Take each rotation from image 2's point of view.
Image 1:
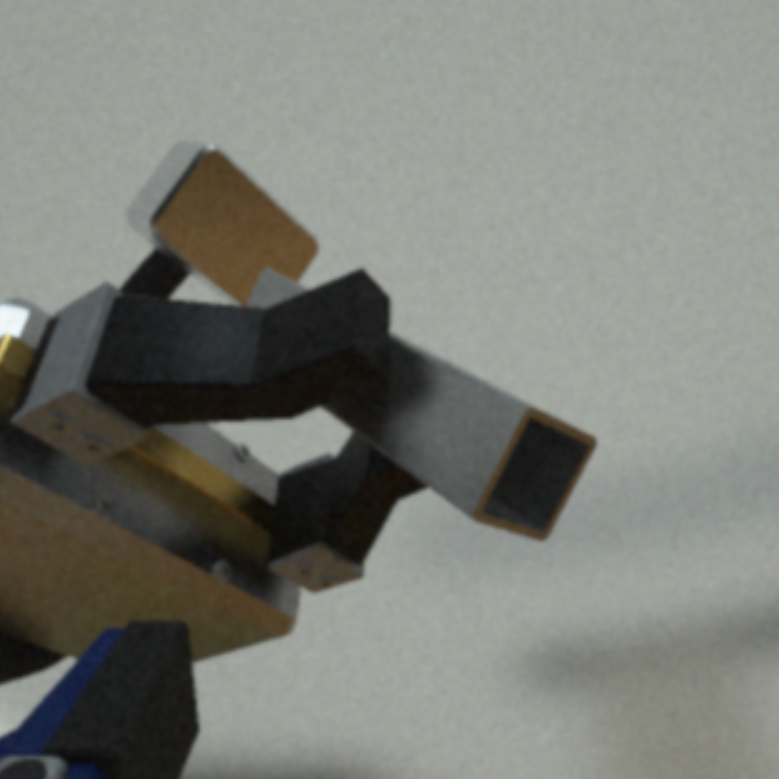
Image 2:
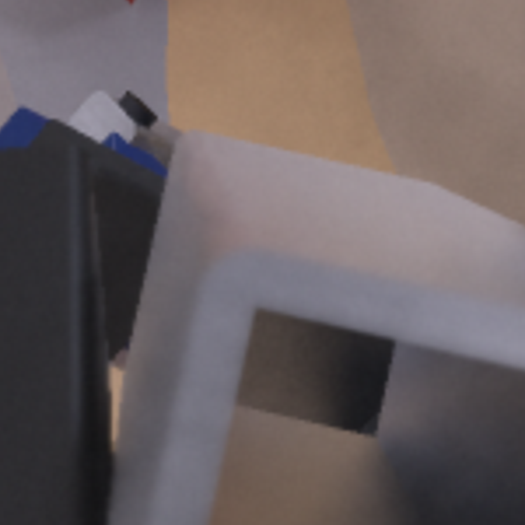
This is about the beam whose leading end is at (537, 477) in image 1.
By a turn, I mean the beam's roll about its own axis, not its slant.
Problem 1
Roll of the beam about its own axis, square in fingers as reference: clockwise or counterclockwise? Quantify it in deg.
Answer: 16° clockwise
